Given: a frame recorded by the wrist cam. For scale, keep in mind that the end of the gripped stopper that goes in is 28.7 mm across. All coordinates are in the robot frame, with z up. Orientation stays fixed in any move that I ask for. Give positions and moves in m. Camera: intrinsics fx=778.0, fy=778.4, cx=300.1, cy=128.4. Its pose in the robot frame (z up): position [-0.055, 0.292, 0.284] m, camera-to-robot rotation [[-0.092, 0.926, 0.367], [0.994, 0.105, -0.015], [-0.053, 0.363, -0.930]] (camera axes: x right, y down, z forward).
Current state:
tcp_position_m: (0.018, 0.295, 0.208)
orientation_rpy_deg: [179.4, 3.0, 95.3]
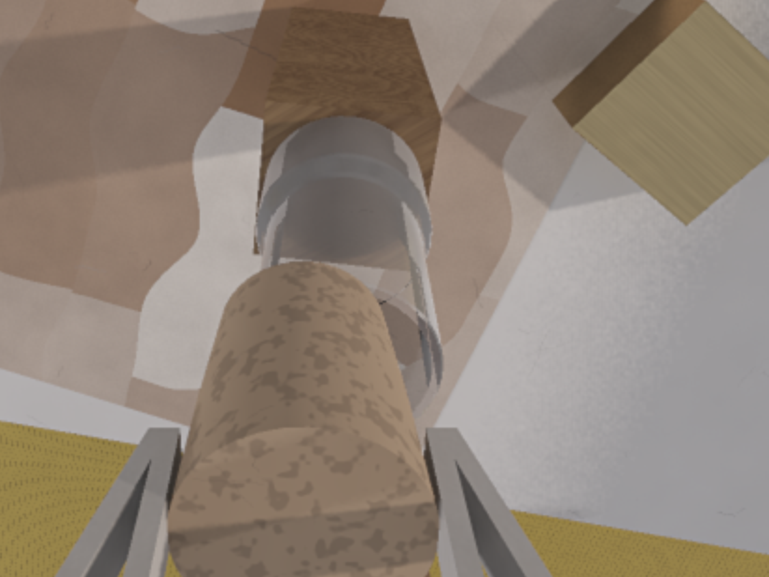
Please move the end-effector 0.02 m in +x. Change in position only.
(0.020, 0.000, 0.000)
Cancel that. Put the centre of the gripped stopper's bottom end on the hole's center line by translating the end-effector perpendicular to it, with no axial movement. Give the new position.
(0.026, 0.302, 0.208)
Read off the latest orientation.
[179.4, 3.0, 95.3]
